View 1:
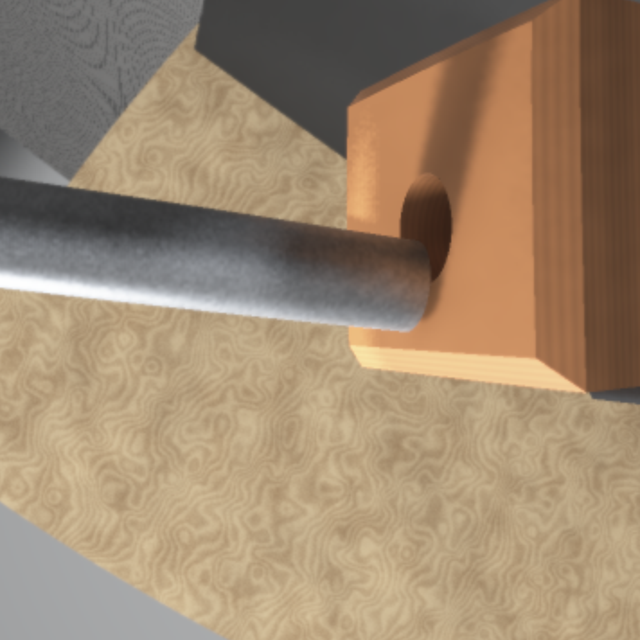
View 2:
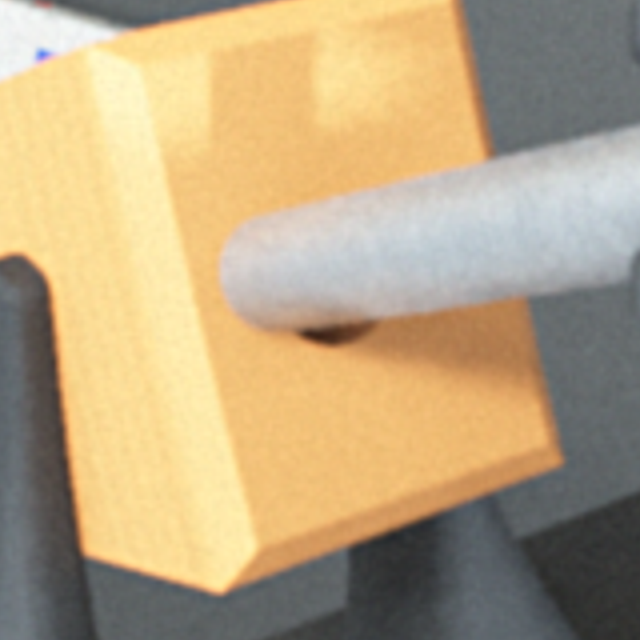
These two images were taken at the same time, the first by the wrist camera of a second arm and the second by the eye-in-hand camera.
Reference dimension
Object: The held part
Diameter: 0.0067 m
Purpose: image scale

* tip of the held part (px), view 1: (410, 286)
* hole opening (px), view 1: (424, 228)
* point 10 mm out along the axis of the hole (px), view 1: (296, 226)
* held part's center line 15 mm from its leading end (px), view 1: (212, 260)
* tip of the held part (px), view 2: (270, 274)
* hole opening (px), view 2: (332, 278)
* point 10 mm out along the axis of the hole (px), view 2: (415, 272)
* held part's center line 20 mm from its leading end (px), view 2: (483, 232)
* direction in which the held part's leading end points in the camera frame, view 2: [-0.74, 0.05, 0.67]
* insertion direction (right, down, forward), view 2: [-0.66, -0.02, 0.75]
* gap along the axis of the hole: 0.6 mm
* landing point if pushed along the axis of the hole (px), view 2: (266, 274)
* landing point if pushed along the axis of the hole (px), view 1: (417, 286)
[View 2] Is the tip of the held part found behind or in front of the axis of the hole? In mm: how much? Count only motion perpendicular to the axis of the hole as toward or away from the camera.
in front, 4.3 mm
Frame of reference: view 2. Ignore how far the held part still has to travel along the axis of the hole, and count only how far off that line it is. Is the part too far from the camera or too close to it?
Too close to the camera, by 4.3 mm.
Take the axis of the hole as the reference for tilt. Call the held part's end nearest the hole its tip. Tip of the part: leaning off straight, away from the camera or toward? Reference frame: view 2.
Toward
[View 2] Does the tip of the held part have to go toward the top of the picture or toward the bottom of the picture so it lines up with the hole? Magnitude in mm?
down, 0.4 mm
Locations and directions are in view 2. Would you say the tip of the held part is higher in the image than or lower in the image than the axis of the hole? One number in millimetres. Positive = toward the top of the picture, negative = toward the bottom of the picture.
+0.4
